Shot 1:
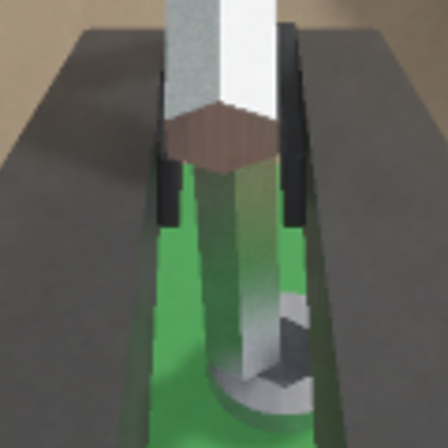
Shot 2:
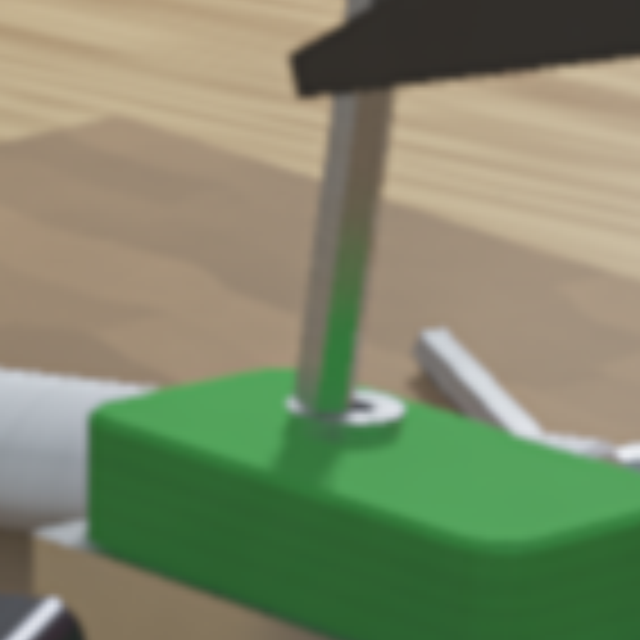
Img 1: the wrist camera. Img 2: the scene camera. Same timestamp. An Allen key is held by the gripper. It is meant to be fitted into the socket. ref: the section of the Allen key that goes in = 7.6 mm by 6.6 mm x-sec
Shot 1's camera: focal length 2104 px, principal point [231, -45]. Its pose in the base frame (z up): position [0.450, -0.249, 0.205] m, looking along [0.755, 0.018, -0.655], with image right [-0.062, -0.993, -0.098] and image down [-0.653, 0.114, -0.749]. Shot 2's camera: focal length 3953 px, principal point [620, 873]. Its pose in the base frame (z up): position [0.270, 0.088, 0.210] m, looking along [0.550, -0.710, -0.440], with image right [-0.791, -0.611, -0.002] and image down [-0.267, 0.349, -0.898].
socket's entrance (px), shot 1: [283, 352]
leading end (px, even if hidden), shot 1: [243, 345]
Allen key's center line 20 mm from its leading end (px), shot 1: [238, 225]
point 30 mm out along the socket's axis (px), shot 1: [290, 119]
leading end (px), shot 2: [322, 404]
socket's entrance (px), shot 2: [345, 405]
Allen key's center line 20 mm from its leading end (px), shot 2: [344, 245]
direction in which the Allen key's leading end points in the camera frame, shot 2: [-0.16, 0.86, 0.48]
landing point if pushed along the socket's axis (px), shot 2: [322, 410]
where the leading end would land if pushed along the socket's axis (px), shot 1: [243, 350]
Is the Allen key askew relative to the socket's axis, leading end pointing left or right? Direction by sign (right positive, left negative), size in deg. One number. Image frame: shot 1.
1.3
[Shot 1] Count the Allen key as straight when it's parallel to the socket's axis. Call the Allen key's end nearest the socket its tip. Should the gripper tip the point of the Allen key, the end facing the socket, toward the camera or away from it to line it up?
Toward the camera
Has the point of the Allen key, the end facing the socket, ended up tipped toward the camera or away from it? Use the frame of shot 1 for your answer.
Away from it
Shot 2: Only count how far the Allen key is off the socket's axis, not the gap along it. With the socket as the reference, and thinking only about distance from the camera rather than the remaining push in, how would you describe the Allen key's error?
Closer to the camera than the target
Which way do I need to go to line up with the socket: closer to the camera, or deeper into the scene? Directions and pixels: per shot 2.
Deeper into the scene.
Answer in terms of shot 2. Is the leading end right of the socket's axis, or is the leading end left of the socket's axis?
left
